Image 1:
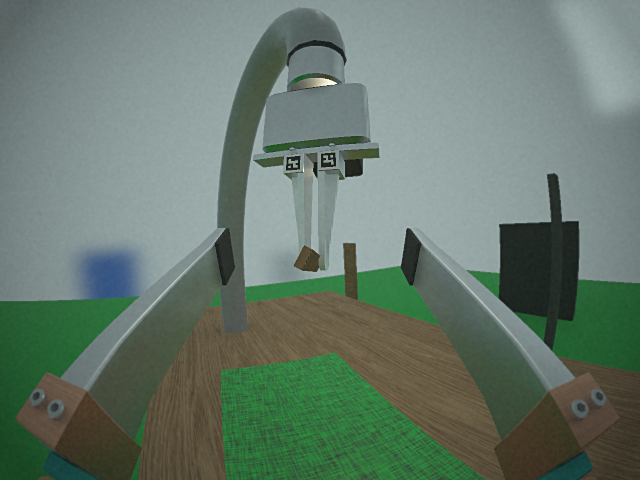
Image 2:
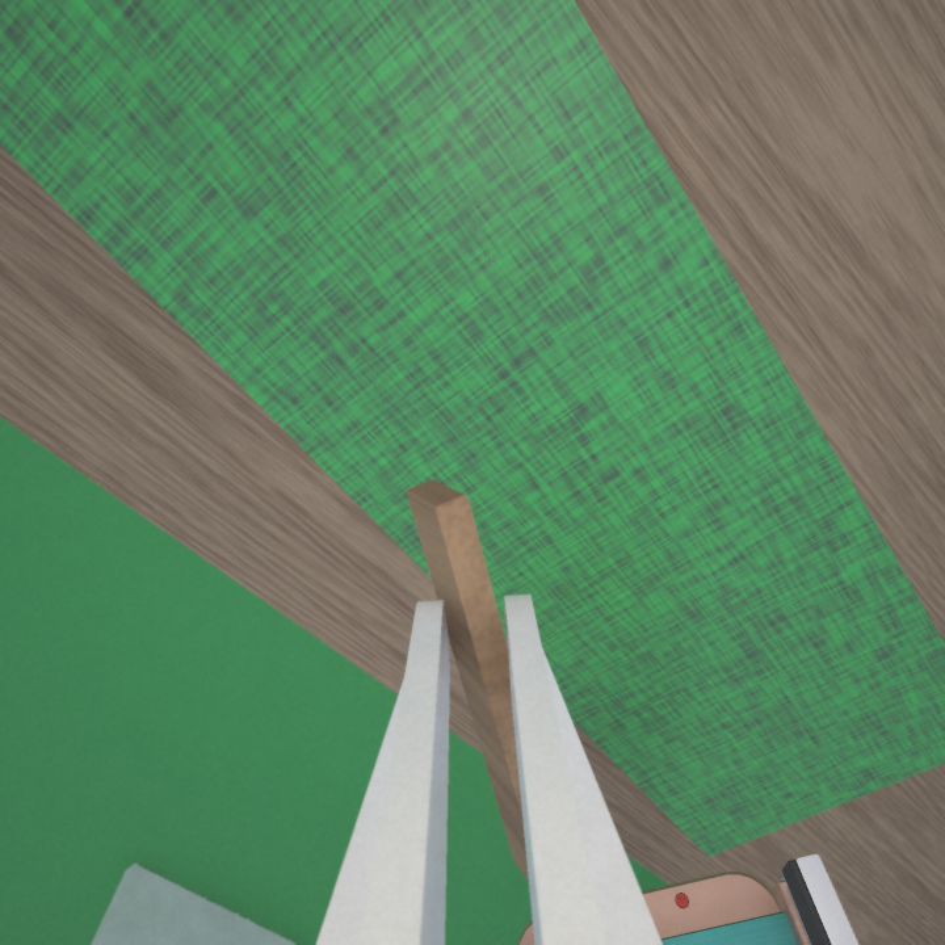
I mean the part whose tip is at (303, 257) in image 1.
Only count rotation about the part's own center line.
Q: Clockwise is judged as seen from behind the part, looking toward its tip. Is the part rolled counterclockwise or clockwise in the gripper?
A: counterclockwise

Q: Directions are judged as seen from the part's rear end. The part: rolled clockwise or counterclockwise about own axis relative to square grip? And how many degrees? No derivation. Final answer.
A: counterclockwise, 26°

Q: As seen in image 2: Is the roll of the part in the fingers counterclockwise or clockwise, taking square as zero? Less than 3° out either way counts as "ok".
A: counterclockwise
